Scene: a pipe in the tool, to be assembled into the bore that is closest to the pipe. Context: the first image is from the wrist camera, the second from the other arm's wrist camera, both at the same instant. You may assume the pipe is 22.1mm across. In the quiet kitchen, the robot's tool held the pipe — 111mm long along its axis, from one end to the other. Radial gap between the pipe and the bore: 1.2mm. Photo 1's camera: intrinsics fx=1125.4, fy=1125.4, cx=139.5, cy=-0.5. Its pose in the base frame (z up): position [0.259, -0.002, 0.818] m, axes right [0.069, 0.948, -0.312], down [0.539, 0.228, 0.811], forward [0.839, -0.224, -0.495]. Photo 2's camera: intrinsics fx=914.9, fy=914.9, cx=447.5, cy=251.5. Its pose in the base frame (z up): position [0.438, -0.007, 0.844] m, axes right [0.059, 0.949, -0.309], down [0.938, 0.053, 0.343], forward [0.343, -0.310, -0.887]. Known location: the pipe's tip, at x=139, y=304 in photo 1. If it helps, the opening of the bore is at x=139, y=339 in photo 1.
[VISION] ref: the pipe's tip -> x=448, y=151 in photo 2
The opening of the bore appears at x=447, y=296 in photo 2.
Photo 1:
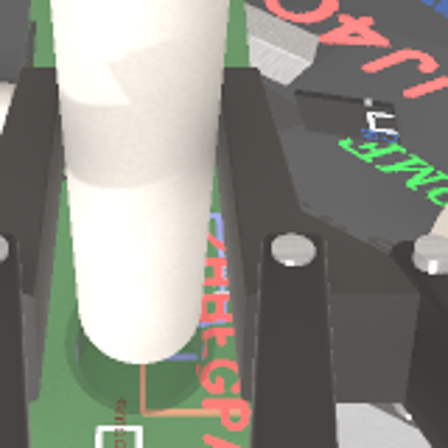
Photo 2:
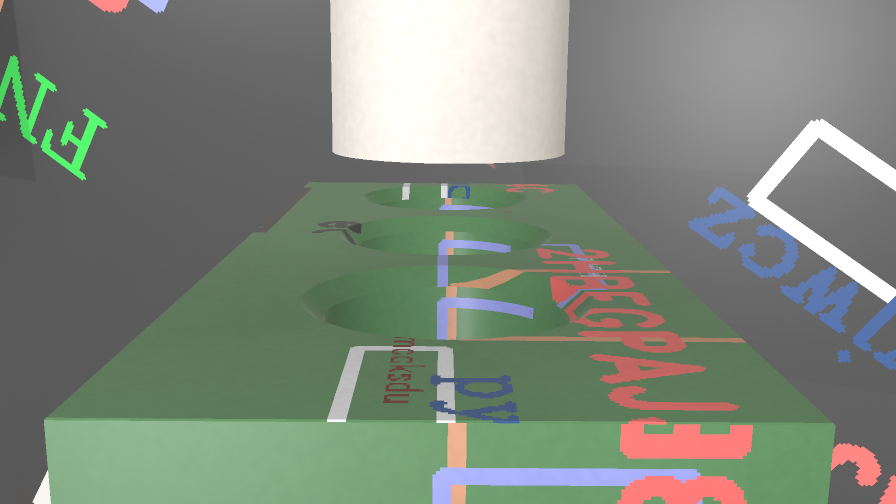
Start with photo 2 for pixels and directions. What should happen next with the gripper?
It's lined up and straight, so slide it straight in.
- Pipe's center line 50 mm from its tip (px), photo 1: x=139, y=150
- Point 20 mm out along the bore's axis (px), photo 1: x=139, y=291
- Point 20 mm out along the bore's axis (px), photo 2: x=448, y=91
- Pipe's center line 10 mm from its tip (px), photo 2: x=449, y=44
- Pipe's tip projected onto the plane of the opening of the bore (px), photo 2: x=447, y=296
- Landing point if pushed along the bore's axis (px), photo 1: x=139, y=338

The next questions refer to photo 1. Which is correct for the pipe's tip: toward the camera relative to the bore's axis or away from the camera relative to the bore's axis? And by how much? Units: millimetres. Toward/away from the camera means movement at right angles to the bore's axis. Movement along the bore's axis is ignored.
Away, 0.2 mm

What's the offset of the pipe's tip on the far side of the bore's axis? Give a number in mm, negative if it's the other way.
+0.2
